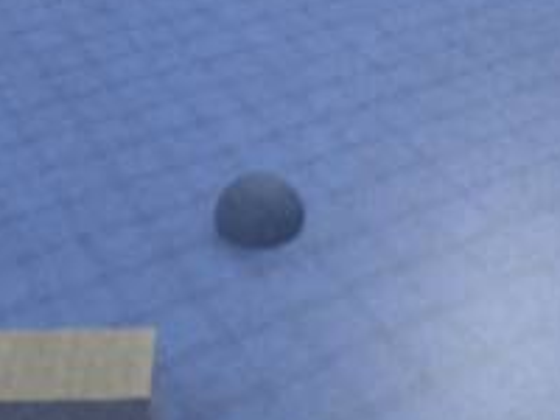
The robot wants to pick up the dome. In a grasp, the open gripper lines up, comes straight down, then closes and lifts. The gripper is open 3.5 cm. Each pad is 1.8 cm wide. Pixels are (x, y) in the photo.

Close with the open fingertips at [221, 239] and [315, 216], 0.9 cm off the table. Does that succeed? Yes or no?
No
